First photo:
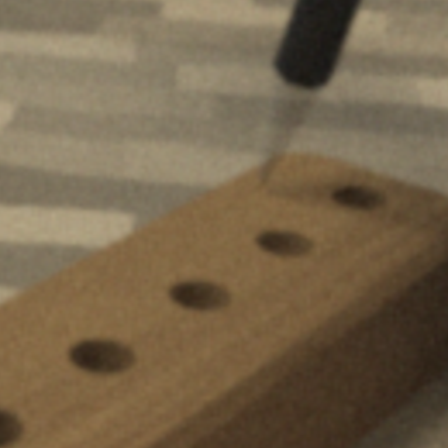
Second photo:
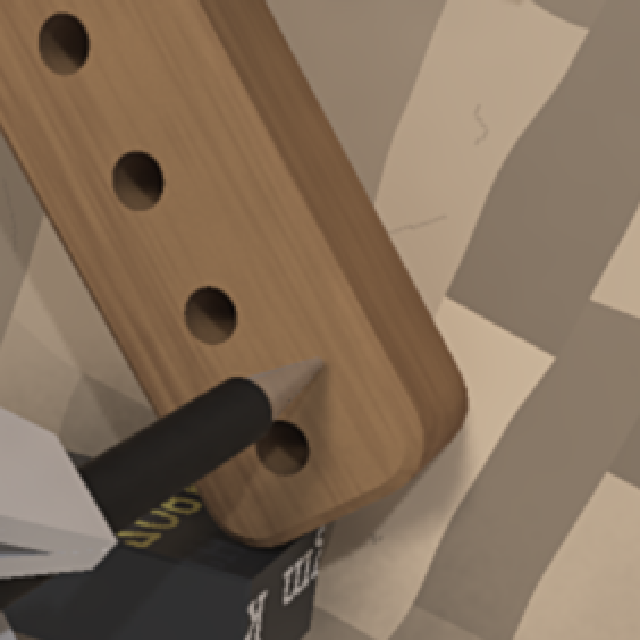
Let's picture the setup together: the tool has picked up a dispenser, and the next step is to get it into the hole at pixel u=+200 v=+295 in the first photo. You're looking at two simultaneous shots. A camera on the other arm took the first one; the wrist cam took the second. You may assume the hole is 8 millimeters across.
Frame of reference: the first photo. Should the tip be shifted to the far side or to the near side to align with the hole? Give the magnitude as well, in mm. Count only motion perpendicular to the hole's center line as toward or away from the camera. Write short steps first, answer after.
The first photo: tip at [262, 179], hole at [200, 295]
The second photo: tip at [319, 362], hole at [137, 181]
Let g be the gap along the axis, d the offset away from the first photo's camera, and s the offset to the right in the first photo
s ≈ 6.2 mm
In the first photo it looks 17.9 mm out along the axis: 0.88 g + 0.48 d - 0.01 s = 17.9
In the second photo it looks -18.2 mm out along the axis: 0.48 g - 0.66 d + 0.58 s = -18.2
Solving: g = 1.7 mm, d = 34.3 mm
So: Near side, 34.3 mm

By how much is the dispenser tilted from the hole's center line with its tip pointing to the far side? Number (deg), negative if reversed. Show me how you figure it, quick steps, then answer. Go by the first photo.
If it were straight, the dispenser would be seen about 66° from end-on
It's seen about 62° from end-on
Its tail end leans 66 - 62 = 4° to the near side, so its tip points to the far side
So: 4

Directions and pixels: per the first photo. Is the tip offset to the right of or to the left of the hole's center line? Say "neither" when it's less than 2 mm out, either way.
Right

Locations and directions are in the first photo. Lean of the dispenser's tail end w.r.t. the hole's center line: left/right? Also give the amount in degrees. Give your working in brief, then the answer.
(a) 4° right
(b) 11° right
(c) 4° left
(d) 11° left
Tip at [262, 179]
20 mm back along its center line: [306, 59]
If it were straight, that would be at [279, 50]
The difference has a component of 28.0 px right
At about 7.37 px/mm, that's 28.0 / 7.37 = 3.8 mm
Its tail end leans asin(3.8 / 20) = 11° that way, so its tip points left
So: b

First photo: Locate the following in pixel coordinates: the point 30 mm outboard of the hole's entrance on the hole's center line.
[225, 73]

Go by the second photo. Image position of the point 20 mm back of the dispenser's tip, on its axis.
[235, 414]

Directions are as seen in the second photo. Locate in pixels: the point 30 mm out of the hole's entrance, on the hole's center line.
[17, 207]

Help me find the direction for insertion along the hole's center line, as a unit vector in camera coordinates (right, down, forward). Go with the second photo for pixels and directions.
[0.44, -0.32, 0.84]

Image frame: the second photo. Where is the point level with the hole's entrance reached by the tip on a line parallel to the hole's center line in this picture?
[323, 359]

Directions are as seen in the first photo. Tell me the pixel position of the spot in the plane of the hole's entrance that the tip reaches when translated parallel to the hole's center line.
[260, 190]
